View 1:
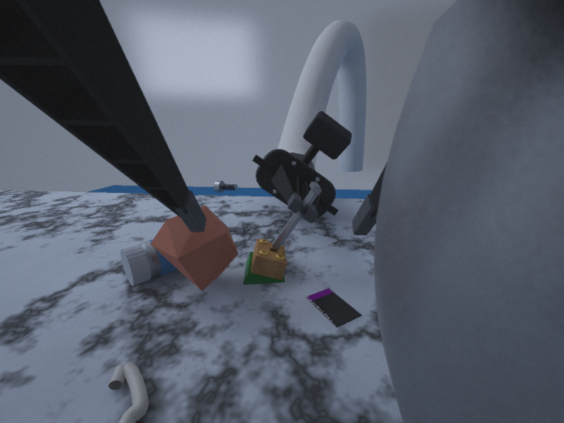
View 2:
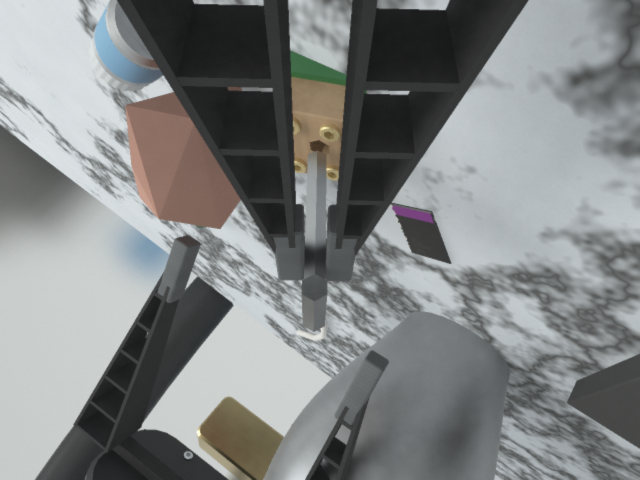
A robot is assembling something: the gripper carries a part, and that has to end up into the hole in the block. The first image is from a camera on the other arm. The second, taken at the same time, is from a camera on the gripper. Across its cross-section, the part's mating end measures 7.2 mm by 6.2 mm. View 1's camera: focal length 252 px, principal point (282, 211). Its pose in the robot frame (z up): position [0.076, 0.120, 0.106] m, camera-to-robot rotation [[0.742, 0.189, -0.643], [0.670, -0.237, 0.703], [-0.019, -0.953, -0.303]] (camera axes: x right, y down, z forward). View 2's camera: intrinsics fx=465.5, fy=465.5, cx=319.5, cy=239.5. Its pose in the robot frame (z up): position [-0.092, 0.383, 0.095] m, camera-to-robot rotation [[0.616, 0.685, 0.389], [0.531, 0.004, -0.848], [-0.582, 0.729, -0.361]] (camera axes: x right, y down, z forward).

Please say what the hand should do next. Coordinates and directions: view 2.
Swing the part's tail end 16° to the left and 5° further from the camera, pivoting on its tip. Turn it 5° anticlockwise, as seen from its tail end. Shift the part 1.1 mm nearer to the camera. Then slide it straight in.
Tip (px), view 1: (275, 247)
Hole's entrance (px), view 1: (274, 250)
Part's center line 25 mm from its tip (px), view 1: (292, 222)
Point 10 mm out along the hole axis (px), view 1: (277, 239)
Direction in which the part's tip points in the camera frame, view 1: [-0.56, 0.80, 0.22]
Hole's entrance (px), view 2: (319, 147)
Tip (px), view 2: (317, 156)
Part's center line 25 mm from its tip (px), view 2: (315, 219)
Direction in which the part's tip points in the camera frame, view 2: [0.01, -0.87, 0.49]
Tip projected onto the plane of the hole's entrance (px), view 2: (319, 149)
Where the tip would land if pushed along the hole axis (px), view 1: (273, 250)
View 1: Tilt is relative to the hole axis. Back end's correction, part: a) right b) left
b
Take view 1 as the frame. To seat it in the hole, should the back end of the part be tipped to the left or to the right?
left
